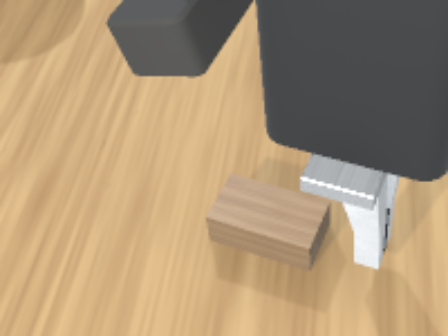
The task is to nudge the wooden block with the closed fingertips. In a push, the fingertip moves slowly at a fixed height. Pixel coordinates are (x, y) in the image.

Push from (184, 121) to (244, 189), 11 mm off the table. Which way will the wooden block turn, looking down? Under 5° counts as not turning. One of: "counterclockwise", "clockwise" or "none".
none
